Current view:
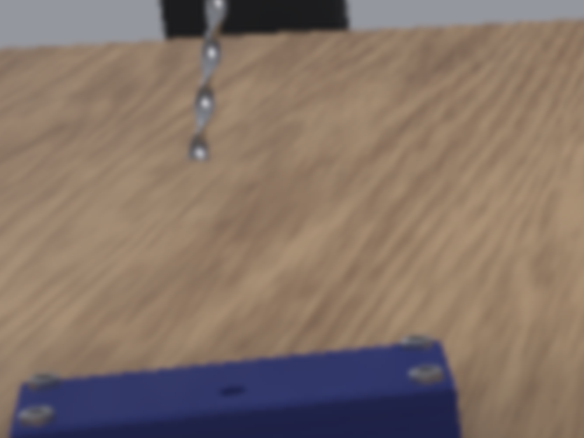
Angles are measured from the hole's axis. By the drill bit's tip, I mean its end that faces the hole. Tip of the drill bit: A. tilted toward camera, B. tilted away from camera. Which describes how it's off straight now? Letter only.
A

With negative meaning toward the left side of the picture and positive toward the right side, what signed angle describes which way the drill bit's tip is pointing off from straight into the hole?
-14.3°

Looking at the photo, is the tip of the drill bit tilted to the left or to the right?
To the left.
